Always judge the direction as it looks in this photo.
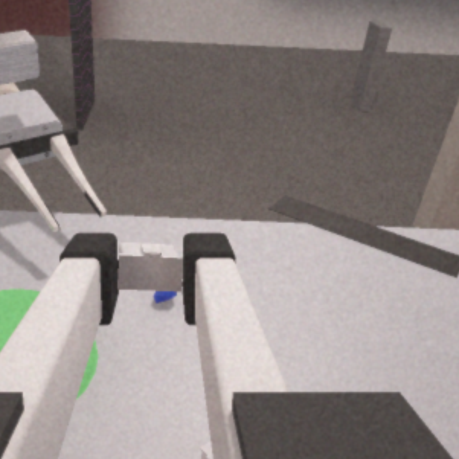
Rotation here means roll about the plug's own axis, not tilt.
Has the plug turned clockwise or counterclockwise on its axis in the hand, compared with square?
clockwise
